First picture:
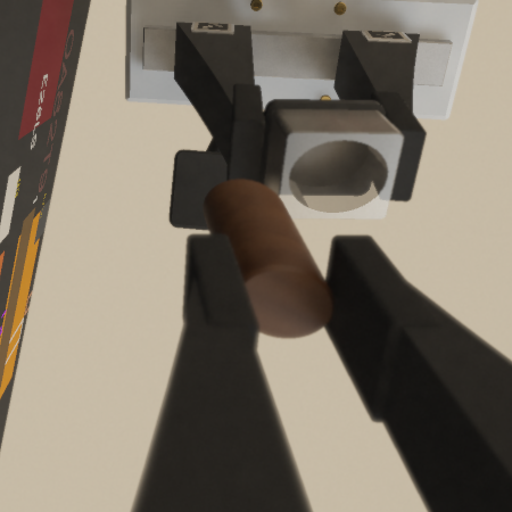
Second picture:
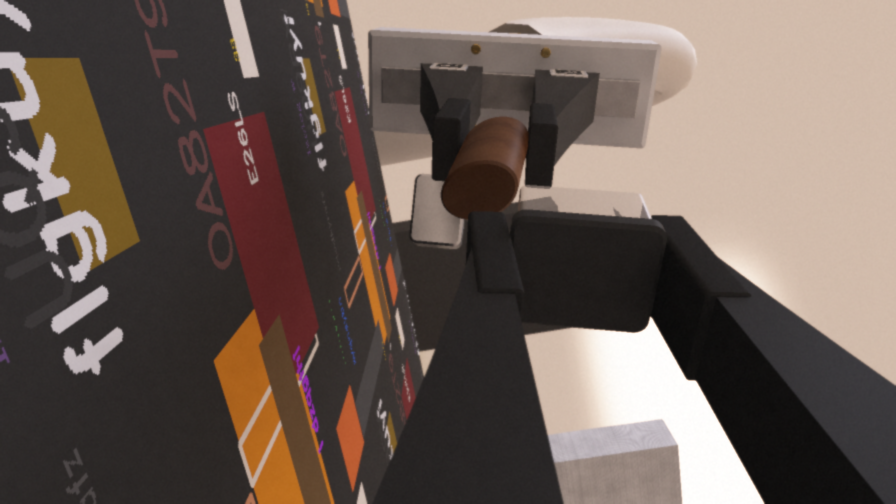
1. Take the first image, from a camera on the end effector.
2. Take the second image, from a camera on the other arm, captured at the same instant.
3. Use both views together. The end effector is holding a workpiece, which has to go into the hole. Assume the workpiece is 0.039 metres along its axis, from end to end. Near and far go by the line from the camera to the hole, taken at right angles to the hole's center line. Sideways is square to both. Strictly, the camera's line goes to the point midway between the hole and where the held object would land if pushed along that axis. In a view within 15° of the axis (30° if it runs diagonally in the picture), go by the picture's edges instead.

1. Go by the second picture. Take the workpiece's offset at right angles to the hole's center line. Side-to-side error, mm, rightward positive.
-26.0 mm
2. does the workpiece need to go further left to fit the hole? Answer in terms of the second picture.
no
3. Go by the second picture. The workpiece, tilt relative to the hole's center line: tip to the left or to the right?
Left
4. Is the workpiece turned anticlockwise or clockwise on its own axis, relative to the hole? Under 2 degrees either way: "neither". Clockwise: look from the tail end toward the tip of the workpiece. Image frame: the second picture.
Clockwise
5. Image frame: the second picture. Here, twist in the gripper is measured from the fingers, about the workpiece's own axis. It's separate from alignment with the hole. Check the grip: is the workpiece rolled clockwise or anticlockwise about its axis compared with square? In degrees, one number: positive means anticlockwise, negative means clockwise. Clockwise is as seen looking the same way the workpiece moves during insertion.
-30.3
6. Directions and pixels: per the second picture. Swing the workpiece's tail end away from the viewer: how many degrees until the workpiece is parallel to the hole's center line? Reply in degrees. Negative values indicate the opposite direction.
3.3
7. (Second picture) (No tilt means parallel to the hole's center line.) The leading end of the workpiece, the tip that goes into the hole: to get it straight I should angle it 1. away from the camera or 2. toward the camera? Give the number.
2
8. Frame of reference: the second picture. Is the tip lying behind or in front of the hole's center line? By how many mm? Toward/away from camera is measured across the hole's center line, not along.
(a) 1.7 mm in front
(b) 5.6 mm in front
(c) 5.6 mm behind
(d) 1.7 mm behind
b
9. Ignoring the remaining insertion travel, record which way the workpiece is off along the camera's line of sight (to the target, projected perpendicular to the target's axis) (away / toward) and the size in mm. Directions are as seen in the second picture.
Toward, 5.6 mm
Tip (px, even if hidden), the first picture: [244, 212]
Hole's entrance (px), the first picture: [338, 177]
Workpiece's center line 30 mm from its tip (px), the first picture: [274, 280]
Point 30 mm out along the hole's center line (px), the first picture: [374, 229]
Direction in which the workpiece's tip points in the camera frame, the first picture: [-0.10, -0.57, 0.82]
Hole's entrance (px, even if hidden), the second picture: [575, 233]
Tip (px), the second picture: [478, 192]
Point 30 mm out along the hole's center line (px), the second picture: [569, 190]
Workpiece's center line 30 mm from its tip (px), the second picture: [492, 152]
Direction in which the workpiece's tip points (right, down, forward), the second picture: [-0.19, 0.50, -0.85]
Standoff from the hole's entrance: 12.9 mm
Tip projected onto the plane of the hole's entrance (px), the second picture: [474, 210]
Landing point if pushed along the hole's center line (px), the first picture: [237, 191]
